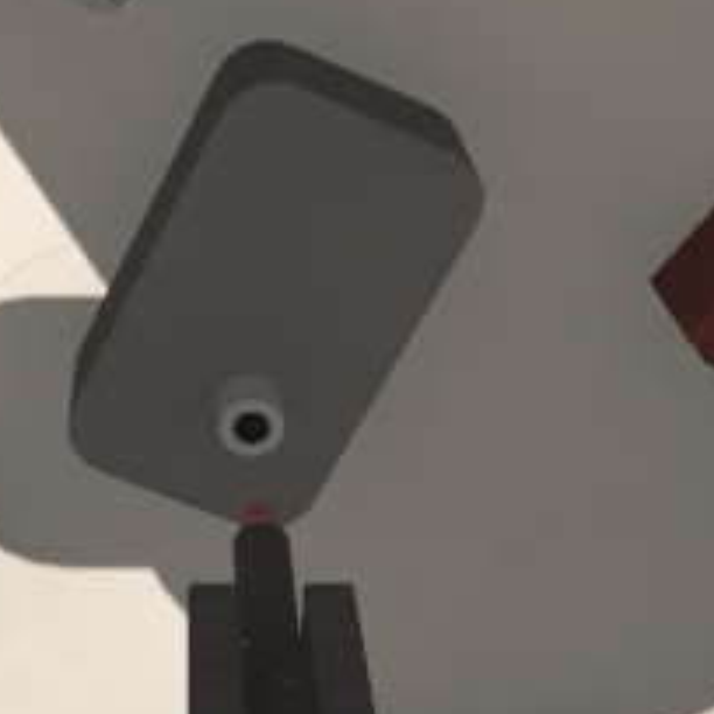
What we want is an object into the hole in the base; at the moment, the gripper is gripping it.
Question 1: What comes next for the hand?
It's lined up and straight, so push it straight in.

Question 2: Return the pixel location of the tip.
(258, 516)

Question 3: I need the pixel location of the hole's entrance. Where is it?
(251, 428)

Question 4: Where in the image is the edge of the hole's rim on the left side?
(233, 429)

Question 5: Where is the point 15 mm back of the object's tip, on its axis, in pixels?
(266, 610)

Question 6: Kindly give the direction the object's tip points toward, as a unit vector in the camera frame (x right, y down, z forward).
[0.00, -0.35, 0.93]

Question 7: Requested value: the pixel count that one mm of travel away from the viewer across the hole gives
7.1

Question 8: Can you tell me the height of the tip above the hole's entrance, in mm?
17

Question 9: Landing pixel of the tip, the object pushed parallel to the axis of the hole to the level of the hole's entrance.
(251, 428)

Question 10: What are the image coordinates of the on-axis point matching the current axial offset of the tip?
(258, 516)

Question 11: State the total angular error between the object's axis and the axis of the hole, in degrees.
0.0
